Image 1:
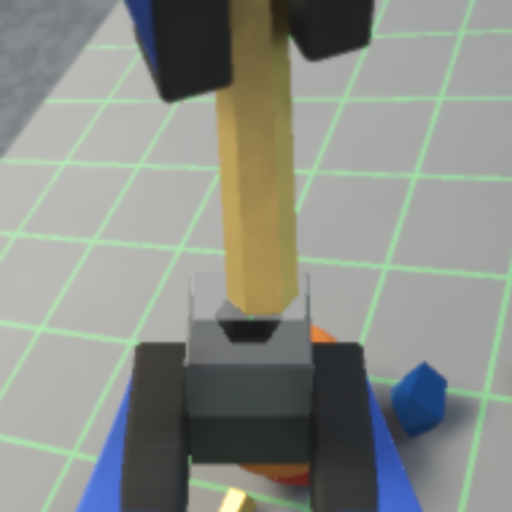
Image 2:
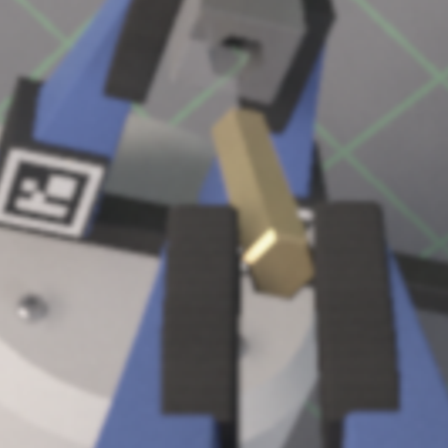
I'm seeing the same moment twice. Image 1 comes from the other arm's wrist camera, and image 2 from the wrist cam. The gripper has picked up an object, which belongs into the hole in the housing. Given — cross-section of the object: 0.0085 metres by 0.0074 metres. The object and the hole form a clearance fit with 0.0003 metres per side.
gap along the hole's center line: 10.2 mm
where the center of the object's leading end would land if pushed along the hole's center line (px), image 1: (262, 349)
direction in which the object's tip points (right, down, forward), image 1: [0.05, 0.96, 0.27]

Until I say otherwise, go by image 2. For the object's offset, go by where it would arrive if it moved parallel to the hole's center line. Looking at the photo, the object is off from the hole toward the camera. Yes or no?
No

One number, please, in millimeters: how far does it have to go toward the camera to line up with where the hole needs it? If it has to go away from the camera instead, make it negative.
+5.2 mm
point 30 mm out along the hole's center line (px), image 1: (249, 152)
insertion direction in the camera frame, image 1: [0.00, 0.79, 0.62]
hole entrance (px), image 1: (249, 316)
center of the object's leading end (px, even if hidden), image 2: (240, 133)

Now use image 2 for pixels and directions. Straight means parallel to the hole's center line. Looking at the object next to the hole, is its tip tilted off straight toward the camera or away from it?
Its tip is tilted off away from the camera.

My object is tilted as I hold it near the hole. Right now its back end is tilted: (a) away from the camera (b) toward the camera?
b
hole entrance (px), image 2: (237, 58)

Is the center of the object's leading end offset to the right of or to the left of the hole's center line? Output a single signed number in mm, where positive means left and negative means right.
+0.3
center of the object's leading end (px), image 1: (263, 300)
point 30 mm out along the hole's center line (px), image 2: (246, 215)
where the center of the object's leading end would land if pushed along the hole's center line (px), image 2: (237, 85)

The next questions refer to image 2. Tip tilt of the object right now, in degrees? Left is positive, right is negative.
+6°

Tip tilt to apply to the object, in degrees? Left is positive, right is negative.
-6°

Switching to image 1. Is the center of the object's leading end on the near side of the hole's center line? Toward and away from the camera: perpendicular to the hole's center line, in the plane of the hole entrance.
yes
